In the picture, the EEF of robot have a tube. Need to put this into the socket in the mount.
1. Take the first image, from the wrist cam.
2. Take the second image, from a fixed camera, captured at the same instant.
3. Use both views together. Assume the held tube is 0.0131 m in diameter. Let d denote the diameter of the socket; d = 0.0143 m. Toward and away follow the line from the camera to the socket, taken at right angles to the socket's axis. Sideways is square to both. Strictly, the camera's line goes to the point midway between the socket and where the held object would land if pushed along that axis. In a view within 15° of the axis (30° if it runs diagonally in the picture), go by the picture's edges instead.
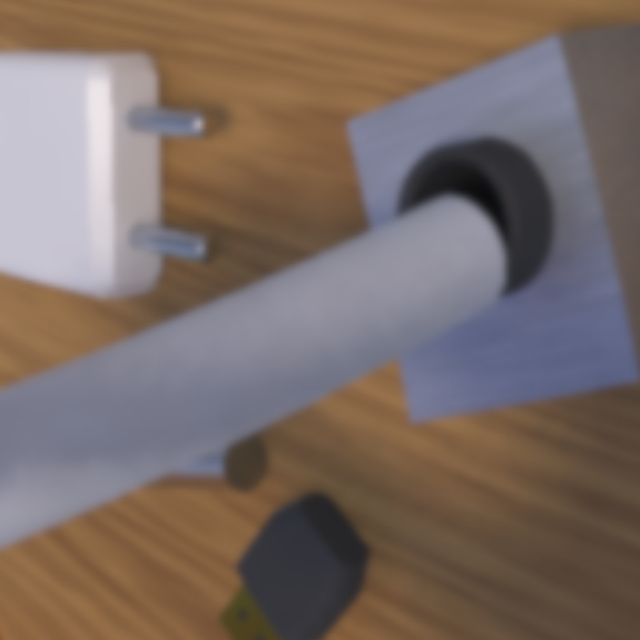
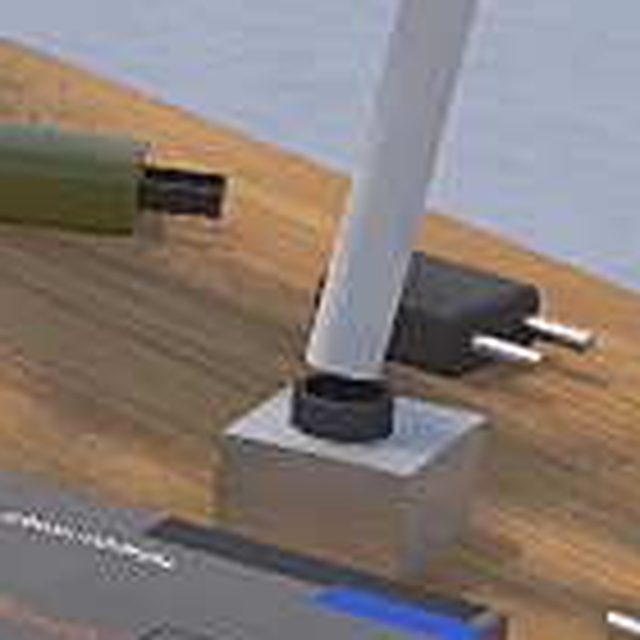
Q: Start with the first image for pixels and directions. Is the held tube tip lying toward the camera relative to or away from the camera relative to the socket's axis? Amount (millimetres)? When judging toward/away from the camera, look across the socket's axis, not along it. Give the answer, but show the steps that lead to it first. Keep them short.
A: The first image: tip at [459, 254], socket at [453, 226]
The second image: tip at [342, 368], socket at [344, 388]
Let g be the gap along the axis, d the offset away from the first image's camera, and s the offset downward in the first image
s ≈ 3.1 mm
In the first image it looks -0.1 mm out along the axis: 0.66 g + 0.75 d - 0.01 s = -0.1
In the second image it looks 3.5 mm out along the axis: 0.95 g - 0.12 d + 0.3 s = 3.5
Solving: g = 2.4 mm, d = -2.2 mm
Answer: toward, 2.2 mm

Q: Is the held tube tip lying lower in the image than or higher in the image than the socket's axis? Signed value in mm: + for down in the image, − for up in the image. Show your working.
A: Tip at [459, 254], socket at [453, 226]
Gap along the axis ≈ 2.5 mm
Pushed straight in, it lands at [473, 251]
Its miss has a component of 28.8 px down in the image
Scale that way ≈ 9.15 px/mm
Offset = 28.8 / 9.15 = 3.1 mm
Answer: 3.1

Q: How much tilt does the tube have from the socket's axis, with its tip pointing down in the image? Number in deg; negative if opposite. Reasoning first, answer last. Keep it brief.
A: Tip at [459, 254]
50 mm back along its center line: [78, 436]
If it were straight, that would be at [81, 340]
The difference has a component of 95.5 px down in the image
At about 11.2 px/mm, that's 95.5 / 11.2 = 8.5 mm
Its back end leans asin(8.5 / 50) = 10° that way, so its tip points up in the image
Answer: -10

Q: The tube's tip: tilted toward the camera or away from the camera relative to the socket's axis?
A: toward
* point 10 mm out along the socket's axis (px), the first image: [392, 241]
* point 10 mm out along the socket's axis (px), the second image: [351, 334]
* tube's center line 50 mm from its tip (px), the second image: [415, 91]
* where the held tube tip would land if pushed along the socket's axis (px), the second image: [340, 381]

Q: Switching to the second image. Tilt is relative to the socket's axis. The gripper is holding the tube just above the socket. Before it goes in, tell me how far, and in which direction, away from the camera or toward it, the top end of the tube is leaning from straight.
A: 7 degrees, away from the camera

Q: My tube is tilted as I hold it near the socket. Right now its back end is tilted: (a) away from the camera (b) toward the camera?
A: a
